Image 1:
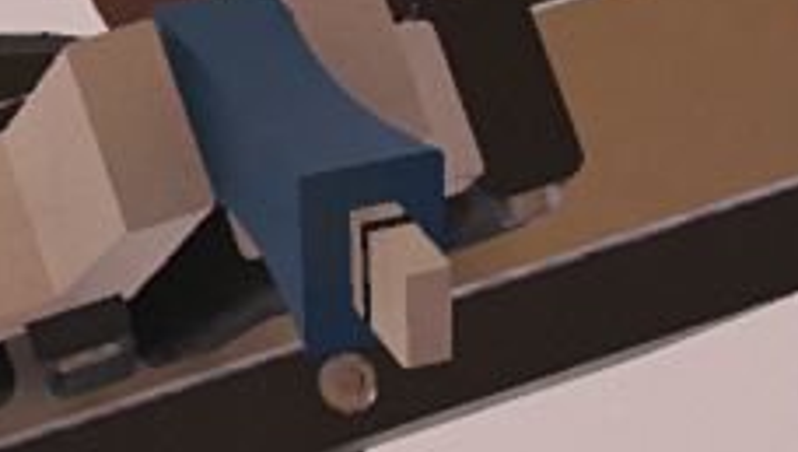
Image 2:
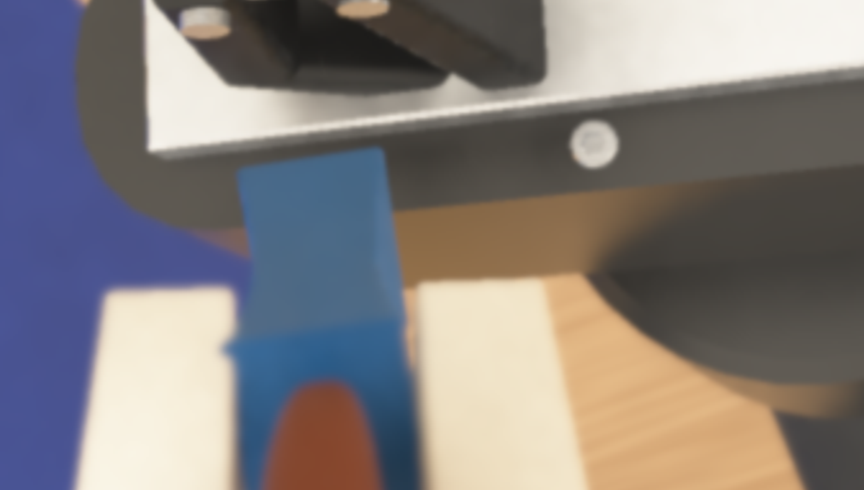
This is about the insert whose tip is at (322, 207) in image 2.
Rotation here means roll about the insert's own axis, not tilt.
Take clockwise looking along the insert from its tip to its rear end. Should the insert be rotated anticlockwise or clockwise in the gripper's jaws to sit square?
anticlockwise
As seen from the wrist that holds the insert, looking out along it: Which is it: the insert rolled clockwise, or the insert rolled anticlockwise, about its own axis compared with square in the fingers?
anticlockwise
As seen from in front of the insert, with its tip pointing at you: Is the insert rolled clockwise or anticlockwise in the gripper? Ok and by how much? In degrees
7 degrees clockwise
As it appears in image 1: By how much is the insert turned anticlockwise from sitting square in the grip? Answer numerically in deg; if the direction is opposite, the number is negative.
-7
